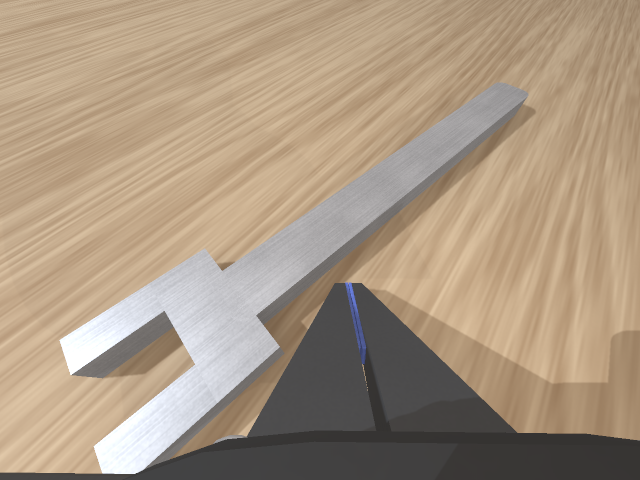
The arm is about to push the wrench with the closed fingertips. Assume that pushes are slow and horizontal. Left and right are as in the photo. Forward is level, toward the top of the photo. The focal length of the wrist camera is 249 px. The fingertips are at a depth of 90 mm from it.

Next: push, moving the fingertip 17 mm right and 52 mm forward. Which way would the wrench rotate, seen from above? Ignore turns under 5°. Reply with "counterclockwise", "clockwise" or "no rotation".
no rotation

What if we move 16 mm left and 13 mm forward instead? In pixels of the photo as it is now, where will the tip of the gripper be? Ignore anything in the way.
(304, 256)

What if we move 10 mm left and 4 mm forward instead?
(321, 277)
